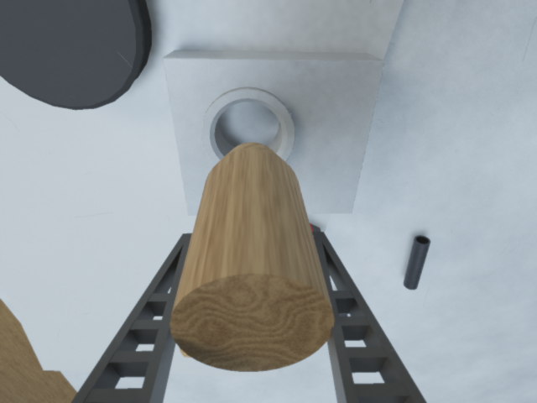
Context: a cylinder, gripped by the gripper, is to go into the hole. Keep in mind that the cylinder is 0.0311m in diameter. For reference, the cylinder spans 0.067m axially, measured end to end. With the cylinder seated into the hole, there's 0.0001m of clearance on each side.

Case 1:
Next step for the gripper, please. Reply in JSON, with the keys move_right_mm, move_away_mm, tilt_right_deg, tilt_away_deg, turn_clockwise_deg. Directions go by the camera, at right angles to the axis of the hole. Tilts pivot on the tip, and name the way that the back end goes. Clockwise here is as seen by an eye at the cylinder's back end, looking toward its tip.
{"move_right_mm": -1.5, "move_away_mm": -0.6, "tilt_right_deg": 0, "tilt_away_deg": 0, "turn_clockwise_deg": 0}
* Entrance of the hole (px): (248, 137)
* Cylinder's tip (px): (252, 168)
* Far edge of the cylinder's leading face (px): (252, 191)
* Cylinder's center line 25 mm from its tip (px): (252, 205)
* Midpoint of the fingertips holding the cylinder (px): (253, 239)
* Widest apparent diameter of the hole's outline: 69 px
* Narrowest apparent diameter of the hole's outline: 65 px
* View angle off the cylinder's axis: 27°
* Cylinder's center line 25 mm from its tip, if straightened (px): (252, 205)
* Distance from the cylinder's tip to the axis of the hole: 1.6 mm
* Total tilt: 0°
